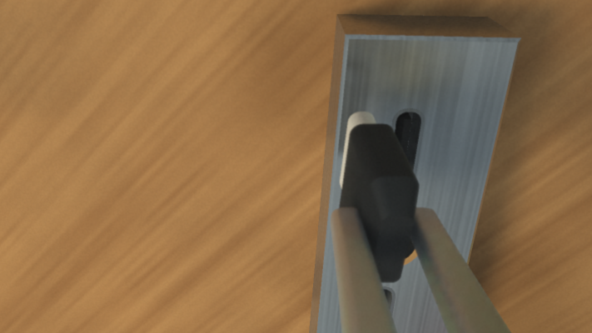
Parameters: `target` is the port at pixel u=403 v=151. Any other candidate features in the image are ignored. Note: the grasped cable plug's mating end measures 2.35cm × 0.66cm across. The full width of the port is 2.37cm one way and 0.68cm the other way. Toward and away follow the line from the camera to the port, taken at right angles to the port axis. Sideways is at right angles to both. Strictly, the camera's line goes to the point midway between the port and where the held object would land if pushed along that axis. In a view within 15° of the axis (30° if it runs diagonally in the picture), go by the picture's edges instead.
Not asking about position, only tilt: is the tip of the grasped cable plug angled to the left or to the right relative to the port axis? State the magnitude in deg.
Left, 1 degree
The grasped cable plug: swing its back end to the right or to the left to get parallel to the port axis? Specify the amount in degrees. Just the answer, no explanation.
Left, 1 degree
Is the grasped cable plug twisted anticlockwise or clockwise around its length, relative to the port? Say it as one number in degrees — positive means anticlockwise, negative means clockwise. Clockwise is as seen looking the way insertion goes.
0
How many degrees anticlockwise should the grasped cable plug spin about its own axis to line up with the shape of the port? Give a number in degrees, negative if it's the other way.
0
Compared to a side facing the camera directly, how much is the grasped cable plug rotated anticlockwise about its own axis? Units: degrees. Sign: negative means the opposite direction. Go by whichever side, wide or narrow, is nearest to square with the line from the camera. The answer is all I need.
-23
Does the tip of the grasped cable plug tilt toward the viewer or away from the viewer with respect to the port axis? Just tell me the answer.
Toward
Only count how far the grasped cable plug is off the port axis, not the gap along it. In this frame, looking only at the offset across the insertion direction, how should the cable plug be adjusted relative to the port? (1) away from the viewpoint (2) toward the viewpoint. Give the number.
1
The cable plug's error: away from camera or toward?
Toward the camera.
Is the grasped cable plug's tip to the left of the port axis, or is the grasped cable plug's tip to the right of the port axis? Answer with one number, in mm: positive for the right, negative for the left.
-11.6
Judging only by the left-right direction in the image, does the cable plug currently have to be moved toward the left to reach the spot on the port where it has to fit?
No
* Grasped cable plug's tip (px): [356, 151]
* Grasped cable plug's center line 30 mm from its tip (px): [381, 224]
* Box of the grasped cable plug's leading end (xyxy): [339, 111, 373, 188]
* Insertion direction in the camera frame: [0.09, -0.46, 0.89]
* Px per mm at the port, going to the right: 3.7
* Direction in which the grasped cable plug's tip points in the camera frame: [0.00, -0.58, 0.82]
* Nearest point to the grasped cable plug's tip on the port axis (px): [412, 171]
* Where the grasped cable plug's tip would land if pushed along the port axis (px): [351, 133]
